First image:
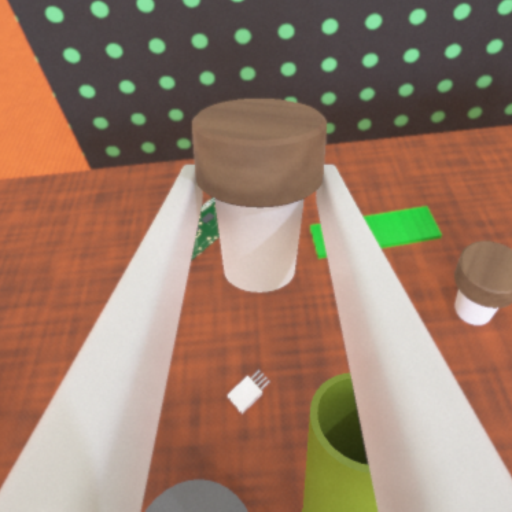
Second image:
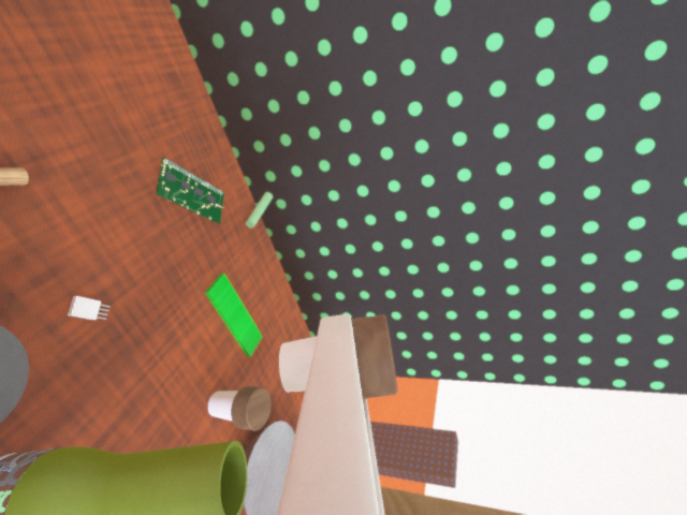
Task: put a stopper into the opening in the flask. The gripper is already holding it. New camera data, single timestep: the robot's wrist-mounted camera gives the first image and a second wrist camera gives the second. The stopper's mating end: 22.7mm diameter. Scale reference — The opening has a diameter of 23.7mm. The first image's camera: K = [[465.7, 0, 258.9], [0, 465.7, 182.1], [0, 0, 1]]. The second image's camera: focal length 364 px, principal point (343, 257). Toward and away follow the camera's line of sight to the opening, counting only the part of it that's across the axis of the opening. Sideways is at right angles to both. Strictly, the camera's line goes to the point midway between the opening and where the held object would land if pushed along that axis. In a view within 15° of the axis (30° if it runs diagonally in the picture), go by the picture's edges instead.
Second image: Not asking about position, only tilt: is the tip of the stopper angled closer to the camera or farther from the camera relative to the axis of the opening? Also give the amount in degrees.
0°
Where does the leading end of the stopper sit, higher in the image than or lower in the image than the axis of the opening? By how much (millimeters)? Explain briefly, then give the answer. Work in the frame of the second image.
Tip at (286, 367), opening at (234, 480)
Gap along the axis ≈ 22.7 mm
Pushed straight in, it lands at (233, 374)
Its miss has a component of 106.2 px up in the image
Scale that way ≈ 2.72 px/mm
Offset = 106.2 / 2.72 = 39.0 mm
Final answer: higher, 39.0 mm
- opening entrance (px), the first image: (366, 417)
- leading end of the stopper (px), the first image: (259, 269)
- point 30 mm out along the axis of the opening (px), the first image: (380, 324)
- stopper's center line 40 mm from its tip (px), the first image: (259, 133)
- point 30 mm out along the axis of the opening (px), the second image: (310, 472)
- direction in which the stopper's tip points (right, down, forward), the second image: [-0.99, 0.15, 0.08]
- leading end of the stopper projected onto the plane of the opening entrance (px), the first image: (259, 330)
